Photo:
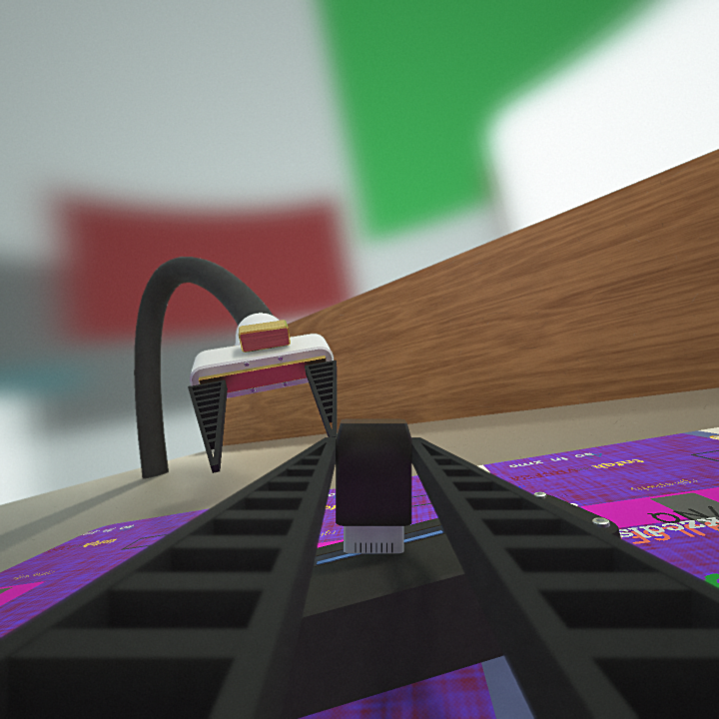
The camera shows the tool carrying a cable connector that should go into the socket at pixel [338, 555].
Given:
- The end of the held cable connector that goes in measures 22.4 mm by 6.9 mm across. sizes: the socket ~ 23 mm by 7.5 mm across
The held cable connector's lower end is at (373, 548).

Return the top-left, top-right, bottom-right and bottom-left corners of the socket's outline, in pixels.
(310, 558), (365, 544), (367, 552), (309, 567)
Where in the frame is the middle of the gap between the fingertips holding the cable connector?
(372, 445)
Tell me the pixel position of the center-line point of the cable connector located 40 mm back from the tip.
(373, 442)
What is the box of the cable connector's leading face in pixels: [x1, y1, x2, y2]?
[343, 543, 404, 553]
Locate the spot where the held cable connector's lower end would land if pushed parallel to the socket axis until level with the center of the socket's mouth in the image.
(375, 559)
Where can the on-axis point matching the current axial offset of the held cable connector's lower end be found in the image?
(336, 545)
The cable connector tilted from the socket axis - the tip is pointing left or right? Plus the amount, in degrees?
left, 10.3°
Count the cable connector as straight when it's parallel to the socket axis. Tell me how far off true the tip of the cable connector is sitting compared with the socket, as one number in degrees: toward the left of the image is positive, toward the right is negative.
10.3°
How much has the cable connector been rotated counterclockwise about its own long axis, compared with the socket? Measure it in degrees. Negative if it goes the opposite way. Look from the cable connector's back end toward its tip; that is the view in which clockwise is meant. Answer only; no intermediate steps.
-6.3
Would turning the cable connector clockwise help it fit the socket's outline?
No.
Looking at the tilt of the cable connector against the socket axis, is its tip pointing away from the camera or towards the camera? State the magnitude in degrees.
away, 7.0°
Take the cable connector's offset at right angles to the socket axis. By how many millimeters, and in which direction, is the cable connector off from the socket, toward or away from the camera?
10.6 mm toward the camera
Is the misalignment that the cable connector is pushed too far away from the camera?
No
